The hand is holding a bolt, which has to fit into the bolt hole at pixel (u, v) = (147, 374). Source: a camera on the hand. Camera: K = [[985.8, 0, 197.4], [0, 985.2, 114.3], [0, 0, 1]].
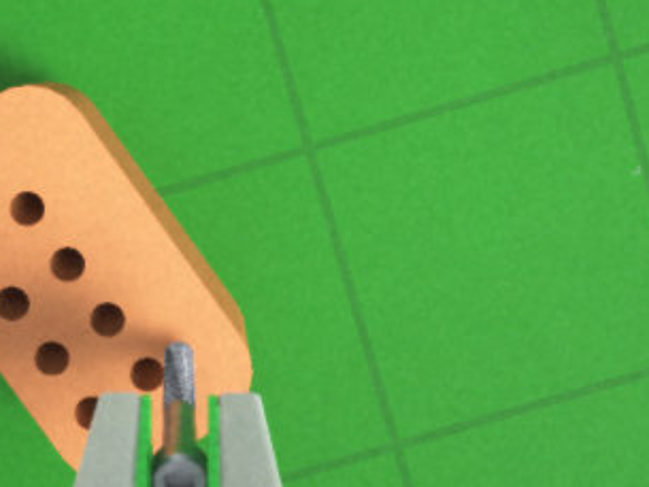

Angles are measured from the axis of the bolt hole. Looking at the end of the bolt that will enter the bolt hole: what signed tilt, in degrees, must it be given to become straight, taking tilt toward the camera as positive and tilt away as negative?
-12°

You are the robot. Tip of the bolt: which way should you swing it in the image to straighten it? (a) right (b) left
a

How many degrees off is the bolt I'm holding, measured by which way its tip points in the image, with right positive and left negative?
-3°

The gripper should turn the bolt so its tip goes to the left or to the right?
So the tip goes to the right.

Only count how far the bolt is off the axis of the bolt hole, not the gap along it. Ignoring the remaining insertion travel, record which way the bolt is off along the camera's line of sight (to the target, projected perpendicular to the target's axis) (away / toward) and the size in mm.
Toward, 5 mm

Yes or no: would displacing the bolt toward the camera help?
No

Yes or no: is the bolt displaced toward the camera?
Yes

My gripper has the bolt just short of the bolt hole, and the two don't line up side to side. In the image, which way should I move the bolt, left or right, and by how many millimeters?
Left, 5 mm

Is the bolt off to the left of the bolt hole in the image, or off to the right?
It's off to the right.
